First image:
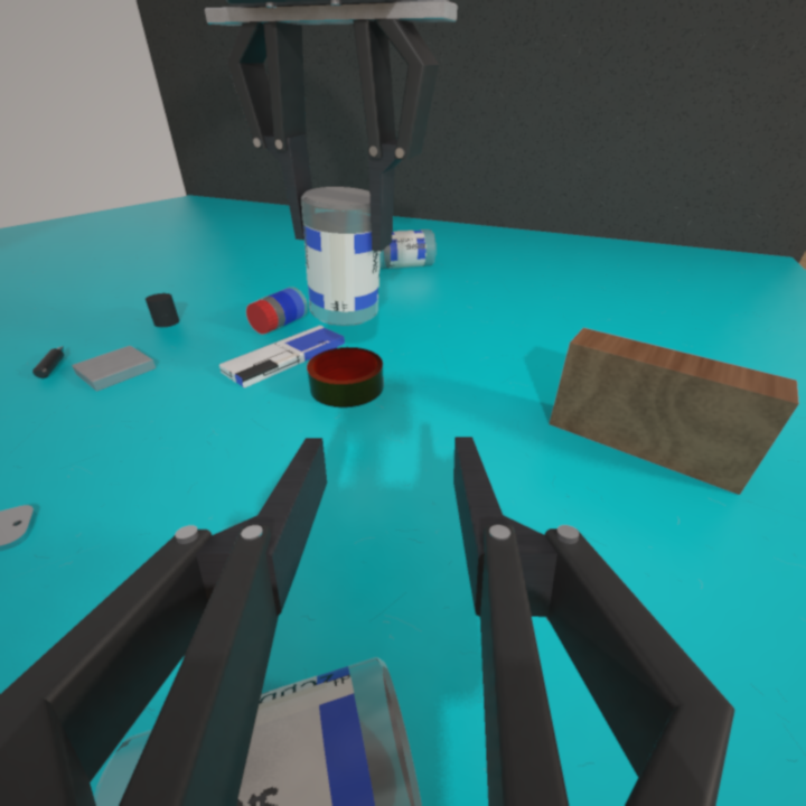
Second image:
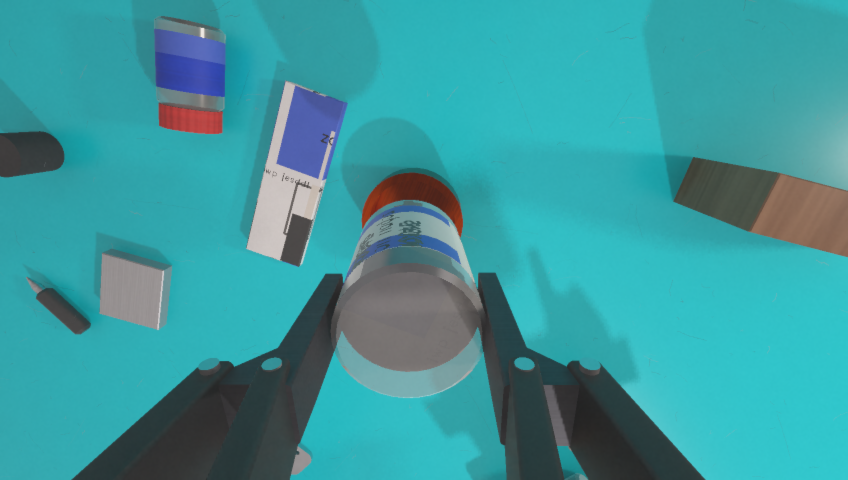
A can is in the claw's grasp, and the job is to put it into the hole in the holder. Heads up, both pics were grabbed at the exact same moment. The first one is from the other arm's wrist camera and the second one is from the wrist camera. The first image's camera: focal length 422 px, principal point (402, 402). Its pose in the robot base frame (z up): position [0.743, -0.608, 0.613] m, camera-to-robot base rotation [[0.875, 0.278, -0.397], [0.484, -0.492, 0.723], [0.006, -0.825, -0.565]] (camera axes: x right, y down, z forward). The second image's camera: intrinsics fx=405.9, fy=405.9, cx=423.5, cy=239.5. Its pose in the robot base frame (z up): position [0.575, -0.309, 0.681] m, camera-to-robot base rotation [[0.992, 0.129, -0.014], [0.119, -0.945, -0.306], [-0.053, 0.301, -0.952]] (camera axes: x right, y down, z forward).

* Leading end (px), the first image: (344, 310)
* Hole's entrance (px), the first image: (345, 364)
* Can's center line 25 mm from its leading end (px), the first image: (343, 277)
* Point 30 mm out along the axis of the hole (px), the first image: (342, 328)
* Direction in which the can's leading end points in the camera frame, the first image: [-0.07, 0.78, 0.62]
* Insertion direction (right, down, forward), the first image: [-0.01, 0.82, 0.57]
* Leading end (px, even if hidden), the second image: (409, 247)
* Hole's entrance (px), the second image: (411, 223)
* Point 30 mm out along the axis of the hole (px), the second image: (407, 238)
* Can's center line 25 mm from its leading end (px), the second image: (409, 268)
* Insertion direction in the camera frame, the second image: [0.05, -0.30, 0.95]
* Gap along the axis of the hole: 44.6 mm
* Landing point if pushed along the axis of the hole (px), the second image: (416, 223)
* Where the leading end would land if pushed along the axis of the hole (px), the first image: (348, 364)

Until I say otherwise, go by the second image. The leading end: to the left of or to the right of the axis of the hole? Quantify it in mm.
Right, 2.5 mm

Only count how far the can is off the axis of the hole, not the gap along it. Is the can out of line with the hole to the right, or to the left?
right

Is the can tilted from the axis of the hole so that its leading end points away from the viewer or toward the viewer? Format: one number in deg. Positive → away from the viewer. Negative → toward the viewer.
-1

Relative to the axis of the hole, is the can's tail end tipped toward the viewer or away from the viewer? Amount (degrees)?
Away, 1 degree

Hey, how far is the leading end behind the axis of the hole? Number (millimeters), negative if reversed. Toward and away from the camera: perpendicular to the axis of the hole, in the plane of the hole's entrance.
-0.8

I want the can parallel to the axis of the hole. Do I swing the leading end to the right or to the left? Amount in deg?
Right, 5 degrees
